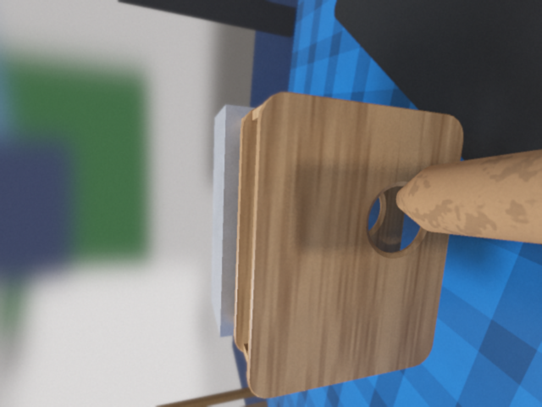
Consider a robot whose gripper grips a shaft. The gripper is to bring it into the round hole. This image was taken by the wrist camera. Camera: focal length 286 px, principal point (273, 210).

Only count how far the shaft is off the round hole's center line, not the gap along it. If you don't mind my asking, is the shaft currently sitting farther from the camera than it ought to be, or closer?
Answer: closer

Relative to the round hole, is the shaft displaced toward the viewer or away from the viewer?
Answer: Toward the viewer

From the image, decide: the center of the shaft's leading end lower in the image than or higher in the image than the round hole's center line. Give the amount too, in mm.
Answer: 7.2 mm higher

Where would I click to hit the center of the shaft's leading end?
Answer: (405, 199)

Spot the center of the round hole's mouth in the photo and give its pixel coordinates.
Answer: (399, 220)

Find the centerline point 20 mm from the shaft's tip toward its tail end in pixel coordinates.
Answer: (465, 198)

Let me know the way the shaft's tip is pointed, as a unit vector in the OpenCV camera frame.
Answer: [-0.34, -0.02, 0.94]

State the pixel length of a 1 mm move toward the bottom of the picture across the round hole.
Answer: 3.0

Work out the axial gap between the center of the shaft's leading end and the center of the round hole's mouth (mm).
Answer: 1.6

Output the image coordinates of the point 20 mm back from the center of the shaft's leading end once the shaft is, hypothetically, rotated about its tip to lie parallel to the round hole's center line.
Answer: (463, 208)

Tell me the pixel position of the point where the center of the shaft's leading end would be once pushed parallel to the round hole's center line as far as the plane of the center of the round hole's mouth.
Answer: (401, 198)
